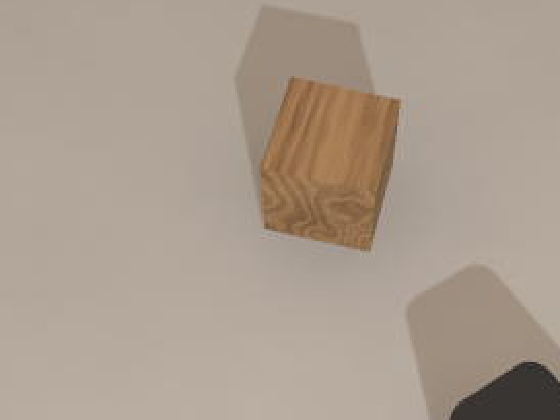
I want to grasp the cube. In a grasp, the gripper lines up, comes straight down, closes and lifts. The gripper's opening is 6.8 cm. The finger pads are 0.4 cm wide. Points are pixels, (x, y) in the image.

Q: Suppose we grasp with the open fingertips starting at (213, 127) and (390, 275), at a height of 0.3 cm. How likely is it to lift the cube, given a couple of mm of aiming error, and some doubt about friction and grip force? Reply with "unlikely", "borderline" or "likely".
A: borderline
